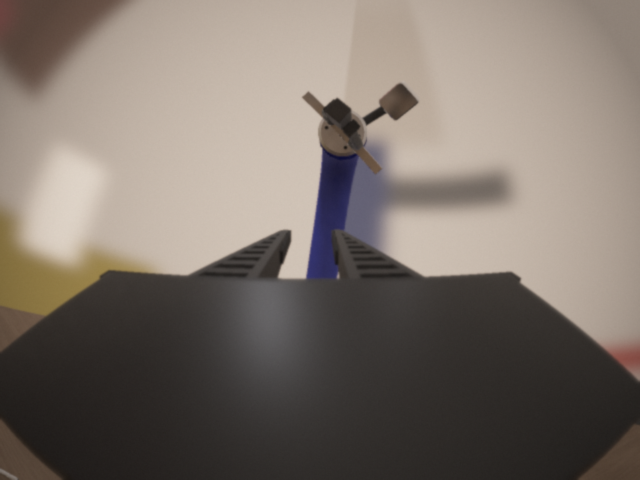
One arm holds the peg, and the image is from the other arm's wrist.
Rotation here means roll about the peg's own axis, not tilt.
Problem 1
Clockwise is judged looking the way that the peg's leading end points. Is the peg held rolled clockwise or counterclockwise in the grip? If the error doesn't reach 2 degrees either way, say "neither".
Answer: Clockwise

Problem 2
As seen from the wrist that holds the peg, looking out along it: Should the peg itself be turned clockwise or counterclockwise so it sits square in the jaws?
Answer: Counterclockwise
